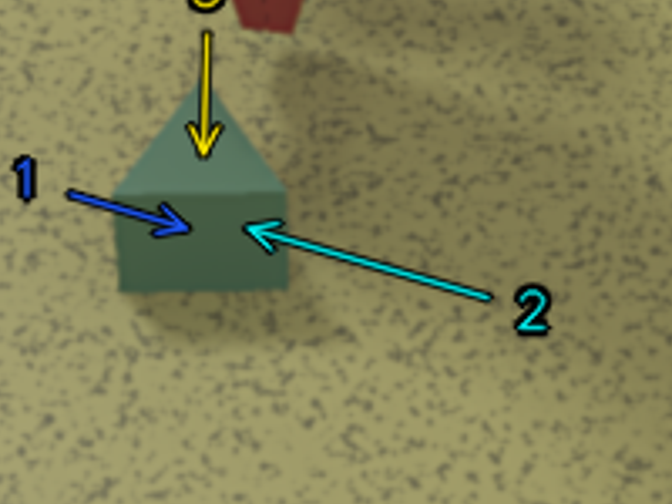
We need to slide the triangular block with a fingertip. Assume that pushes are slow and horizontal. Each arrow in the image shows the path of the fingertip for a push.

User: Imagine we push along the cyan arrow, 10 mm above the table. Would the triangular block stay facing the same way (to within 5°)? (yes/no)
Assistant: no
